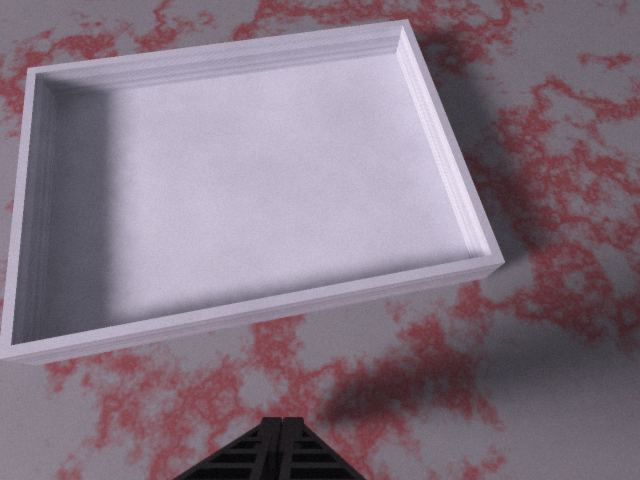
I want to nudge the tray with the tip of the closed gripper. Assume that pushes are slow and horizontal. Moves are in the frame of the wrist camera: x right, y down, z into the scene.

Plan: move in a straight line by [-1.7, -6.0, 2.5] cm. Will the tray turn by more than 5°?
No.

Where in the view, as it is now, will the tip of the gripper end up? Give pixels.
[246, 258]

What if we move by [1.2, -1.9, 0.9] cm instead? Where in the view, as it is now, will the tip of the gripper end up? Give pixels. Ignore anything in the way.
[316, 372]
